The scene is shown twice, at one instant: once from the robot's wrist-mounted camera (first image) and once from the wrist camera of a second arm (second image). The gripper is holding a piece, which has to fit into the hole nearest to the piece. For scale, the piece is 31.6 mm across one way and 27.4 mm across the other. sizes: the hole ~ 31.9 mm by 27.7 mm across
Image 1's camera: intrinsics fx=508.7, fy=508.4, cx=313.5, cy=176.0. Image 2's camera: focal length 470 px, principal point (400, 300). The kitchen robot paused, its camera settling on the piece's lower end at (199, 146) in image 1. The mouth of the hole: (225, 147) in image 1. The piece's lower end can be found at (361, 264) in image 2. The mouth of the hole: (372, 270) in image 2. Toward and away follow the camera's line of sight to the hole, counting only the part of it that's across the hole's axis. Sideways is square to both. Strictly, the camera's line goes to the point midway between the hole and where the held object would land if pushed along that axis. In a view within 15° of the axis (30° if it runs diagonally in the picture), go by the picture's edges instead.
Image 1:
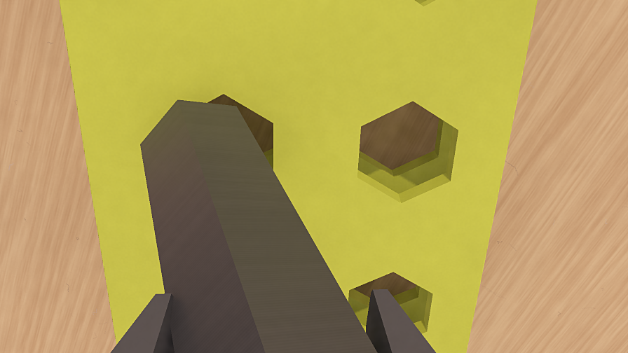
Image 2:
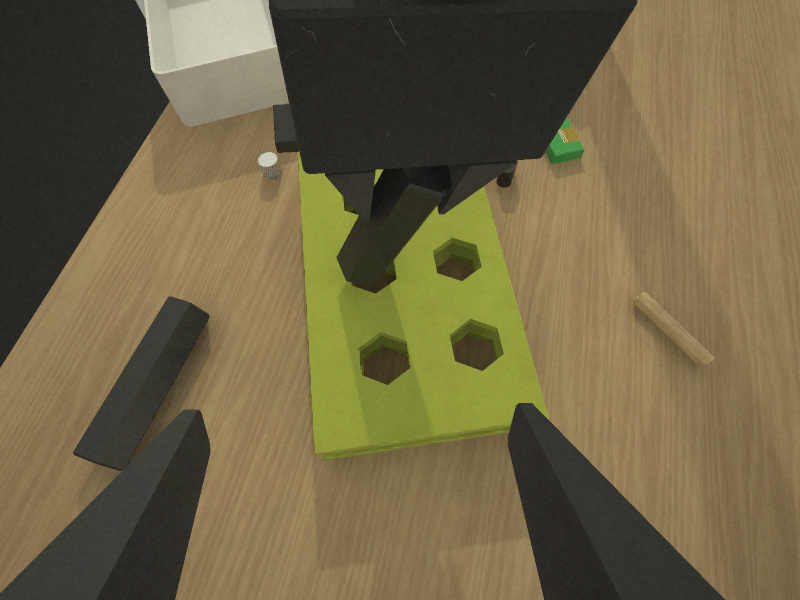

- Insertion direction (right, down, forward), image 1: [0.03, -0.41, 0.91]
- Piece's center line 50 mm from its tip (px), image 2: (387, 224)
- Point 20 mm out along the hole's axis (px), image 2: (369, 253)
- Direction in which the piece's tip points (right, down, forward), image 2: [-0.35, 0.35, 0.87]
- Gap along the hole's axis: 5.8 mm
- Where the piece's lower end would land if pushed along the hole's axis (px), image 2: (362, 269)
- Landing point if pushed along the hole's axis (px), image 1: (203, 139)

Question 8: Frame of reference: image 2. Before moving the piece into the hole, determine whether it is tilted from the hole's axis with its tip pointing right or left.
Left

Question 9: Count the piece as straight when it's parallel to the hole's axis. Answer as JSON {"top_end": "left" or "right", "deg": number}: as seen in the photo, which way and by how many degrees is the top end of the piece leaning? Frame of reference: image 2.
{"top_end": "right", "deg": 21}

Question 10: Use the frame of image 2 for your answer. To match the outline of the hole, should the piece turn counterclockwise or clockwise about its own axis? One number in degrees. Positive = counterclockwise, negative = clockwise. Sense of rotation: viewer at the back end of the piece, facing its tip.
-18

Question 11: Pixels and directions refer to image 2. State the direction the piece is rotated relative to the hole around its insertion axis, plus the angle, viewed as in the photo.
counterclockwise, 18°

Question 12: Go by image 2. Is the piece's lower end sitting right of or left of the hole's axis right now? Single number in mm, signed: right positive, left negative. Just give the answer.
-6.2

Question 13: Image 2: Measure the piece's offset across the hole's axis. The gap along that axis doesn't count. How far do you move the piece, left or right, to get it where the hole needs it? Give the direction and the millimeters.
6.2 mm right

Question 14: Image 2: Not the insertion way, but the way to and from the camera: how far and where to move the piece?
2.6 mm closer to the camera

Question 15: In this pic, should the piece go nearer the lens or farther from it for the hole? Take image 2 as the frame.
Nearer

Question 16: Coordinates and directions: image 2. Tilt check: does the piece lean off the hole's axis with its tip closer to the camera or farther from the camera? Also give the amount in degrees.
Farther, 9°

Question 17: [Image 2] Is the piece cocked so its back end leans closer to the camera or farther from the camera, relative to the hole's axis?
Closer

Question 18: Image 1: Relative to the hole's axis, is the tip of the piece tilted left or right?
Left
